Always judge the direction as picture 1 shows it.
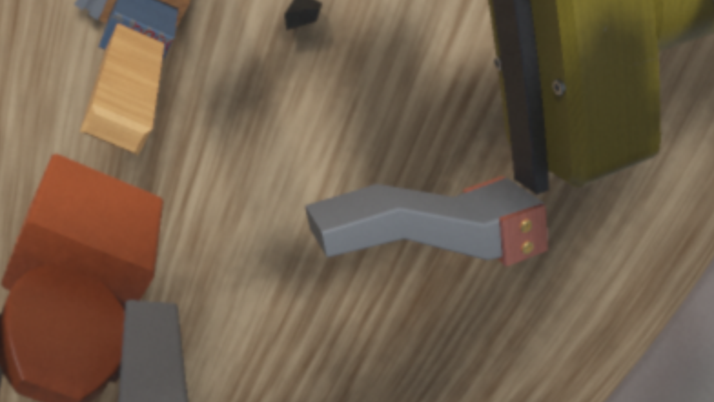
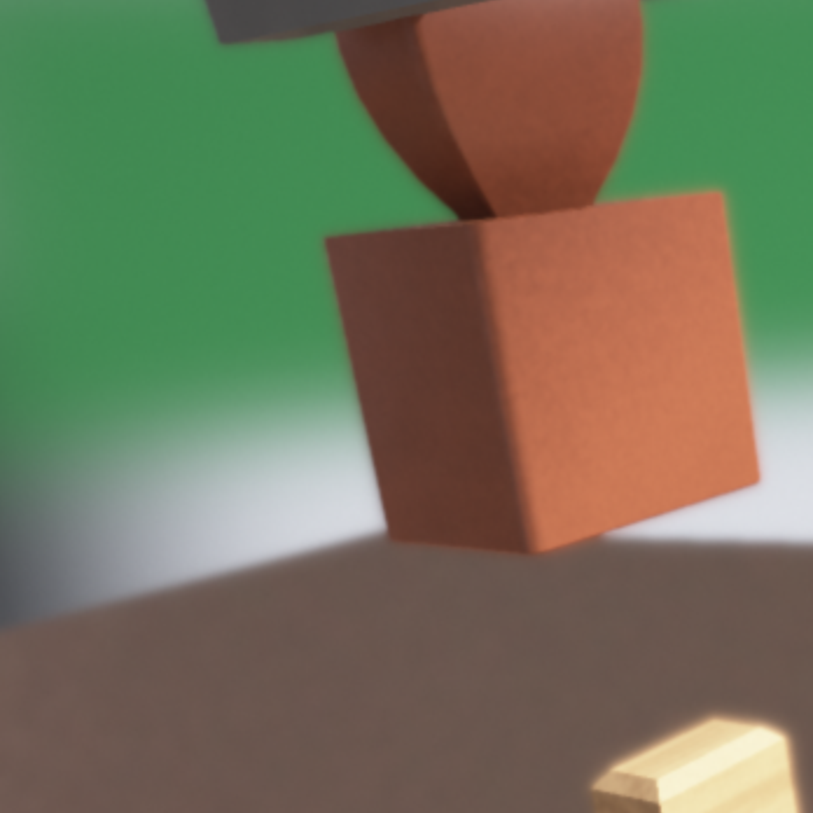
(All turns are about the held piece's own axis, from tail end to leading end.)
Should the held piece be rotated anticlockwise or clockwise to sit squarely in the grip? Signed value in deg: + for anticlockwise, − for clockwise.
20

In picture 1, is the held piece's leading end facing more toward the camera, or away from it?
away
